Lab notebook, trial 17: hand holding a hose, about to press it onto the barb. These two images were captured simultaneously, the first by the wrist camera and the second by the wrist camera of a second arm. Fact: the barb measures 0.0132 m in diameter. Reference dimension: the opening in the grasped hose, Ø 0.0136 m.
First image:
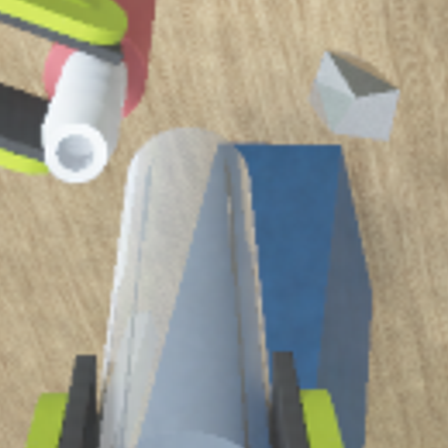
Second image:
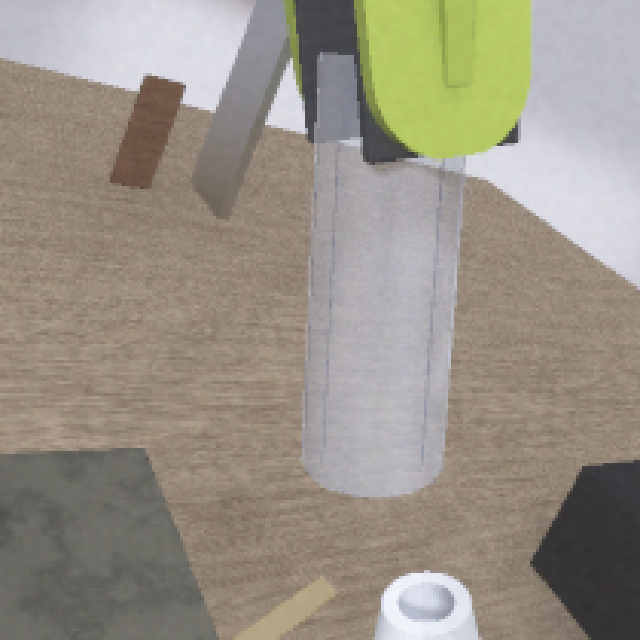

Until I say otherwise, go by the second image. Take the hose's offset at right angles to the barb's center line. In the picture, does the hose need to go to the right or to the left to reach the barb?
It needs to go to the right.
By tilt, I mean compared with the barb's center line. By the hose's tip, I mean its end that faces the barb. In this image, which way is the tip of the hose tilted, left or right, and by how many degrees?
Left, 4 degrees
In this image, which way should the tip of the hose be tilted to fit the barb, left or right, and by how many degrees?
Right, 4 degrees
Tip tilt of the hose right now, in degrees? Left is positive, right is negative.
+4°
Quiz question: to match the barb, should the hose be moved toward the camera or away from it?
Toward it
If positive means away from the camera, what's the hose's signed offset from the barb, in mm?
+17.6 mm
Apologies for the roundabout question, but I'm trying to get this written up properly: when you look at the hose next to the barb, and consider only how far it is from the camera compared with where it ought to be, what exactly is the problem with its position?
It's too far from the camera
